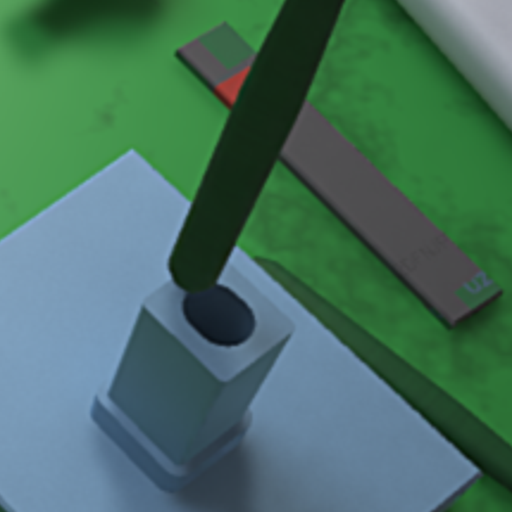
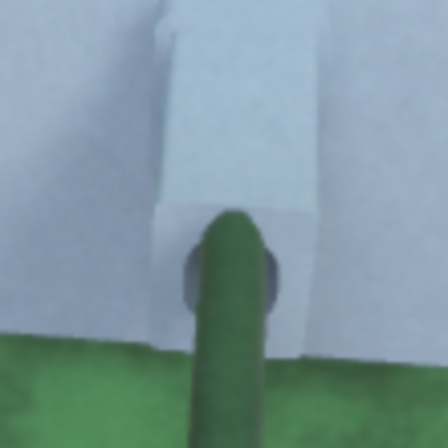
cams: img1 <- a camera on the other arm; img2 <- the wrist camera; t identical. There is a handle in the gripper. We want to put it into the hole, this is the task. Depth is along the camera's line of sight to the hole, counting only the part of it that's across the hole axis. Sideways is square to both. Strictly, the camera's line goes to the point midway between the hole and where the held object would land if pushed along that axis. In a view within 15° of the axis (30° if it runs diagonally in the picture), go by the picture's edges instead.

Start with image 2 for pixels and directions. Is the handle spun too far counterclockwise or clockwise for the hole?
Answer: Counterclockwise
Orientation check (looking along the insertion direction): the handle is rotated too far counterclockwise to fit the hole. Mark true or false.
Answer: True
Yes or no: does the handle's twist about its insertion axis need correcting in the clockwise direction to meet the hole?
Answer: Yes
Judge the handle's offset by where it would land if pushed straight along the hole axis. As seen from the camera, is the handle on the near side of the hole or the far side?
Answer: near
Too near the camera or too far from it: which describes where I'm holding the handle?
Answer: Too near the camera.
